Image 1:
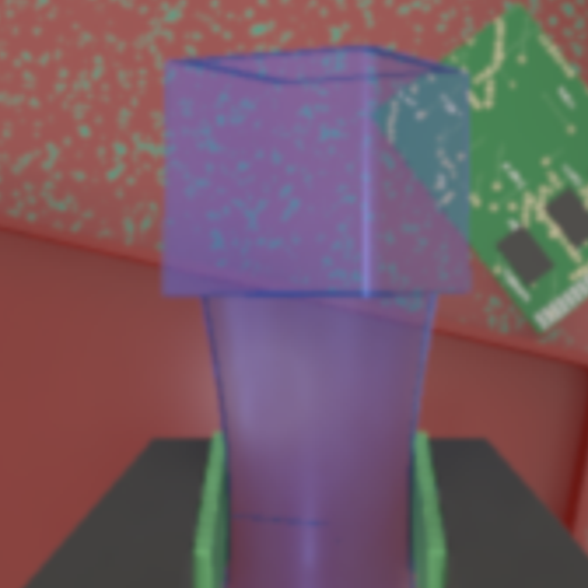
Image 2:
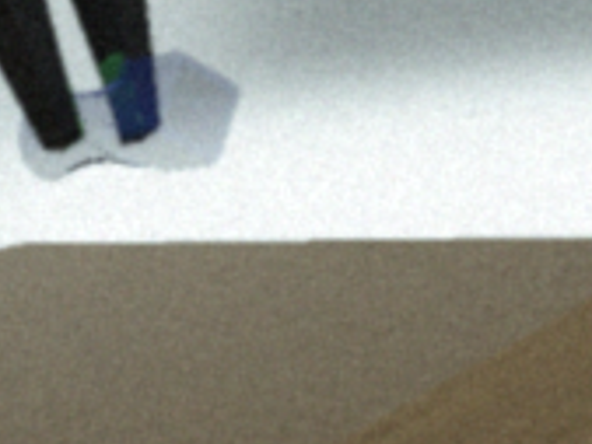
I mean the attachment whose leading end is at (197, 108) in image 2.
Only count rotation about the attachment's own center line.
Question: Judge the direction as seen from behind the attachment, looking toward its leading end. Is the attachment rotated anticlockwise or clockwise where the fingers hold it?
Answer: anticlockwise
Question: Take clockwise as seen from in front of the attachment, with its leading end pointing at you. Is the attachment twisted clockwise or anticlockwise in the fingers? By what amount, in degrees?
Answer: clockwise, 28°
